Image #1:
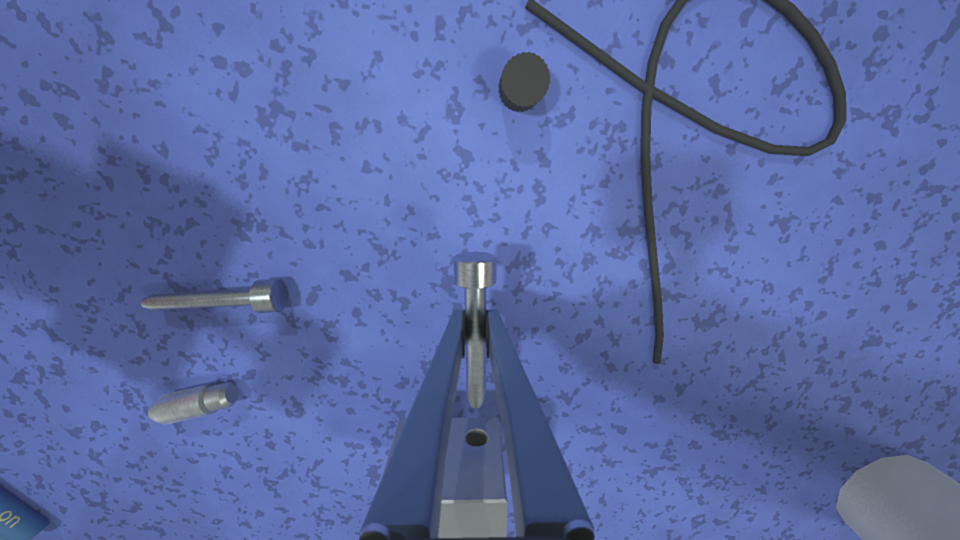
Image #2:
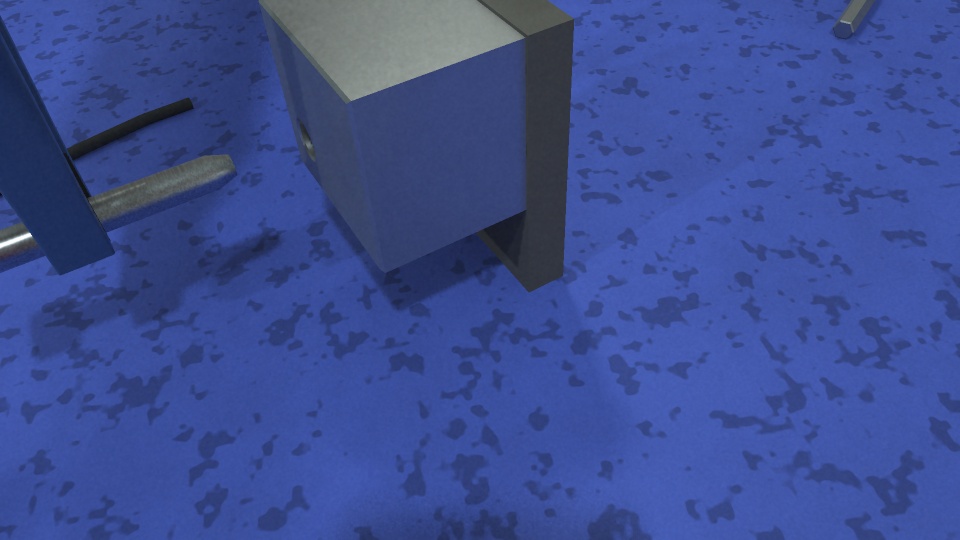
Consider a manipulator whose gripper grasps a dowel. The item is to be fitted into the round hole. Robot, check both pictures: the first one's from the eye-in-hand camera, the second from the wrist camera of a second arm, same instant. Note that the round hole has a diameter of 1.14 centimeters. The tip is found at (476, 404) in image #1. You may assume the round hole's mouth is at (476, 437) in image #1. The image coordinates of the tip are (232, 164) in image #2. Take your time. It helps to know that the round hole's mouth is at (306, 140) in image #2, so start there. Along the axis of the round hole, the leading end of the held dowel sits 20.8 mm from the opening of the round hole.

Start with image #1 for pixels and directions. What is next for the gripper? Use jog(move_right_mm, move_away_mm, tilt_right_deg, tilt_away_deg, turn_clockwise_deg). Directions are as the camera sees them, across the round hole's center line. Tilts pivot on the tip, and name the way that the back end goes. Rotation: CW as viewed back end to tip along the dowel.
jog(0.0, 0.8, 0, 0, 0)
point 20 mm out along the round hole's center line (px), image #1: (476, 404)
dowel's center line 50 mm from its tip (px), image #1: (475, 311)
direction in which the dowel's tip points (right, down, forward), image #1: [0.00, 0.96, 0.29]
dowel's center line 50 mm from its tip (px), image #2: (36, 238)
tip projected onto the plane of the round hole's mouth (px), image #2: (305, 137)
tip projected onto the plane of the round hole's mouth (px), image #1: (476, 438)
